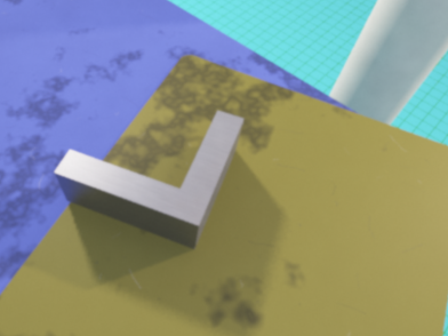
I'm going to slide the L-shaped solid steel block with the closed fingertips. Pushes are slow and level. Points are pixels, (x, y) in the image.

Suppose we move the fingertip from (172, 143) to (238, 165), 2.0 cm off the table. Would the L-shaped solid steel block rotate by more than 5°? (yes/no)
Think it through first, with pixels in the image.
In the image, it goes mostly right.
The center of mass is at (167, 185).
The push's line passes above the center of mass.
Pushing right, above the center of mass, turns it clockwise.
Answer: yes
